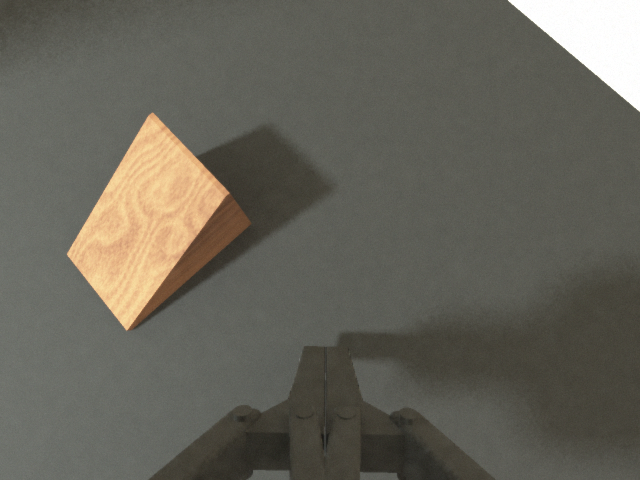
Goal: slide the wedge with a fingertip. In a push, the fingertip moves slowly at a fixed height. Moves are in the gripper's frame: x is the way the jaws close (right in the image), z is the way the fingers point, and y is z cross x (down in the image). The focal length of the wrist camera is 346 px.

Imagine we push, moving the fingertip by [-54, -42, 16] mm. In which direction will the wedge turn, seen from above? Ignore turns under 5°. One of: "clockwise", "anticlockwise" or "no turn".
no turn

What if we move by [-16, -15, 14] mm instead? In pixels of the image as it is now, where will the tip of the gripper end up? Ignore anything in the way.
[287, 306]

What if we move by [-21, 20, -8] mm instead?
[265, 421]
